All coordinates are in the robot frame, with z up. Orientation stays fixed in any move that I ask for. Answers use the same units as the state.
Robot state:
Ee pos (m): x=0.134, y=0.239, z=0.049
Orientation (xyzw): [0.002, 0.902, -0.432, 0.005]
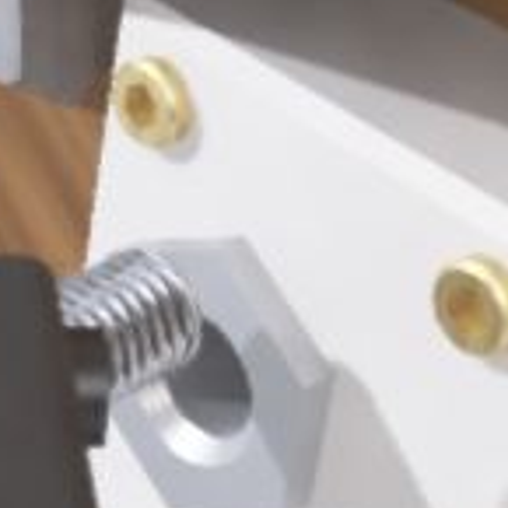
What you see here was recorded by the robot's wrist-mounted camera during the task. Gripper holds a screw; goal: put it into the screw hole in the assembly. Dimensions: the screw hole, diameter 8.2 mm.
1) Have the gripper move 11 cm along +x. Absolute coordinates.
x=0.244, y=0.239, z=0.049
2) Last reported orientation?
[0.002, 0.902, -0.432, 0.005]
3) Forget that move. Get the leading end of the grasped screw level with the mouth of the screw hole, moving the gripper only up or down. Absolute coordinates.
x=0.134, y=0.239, z=0.042
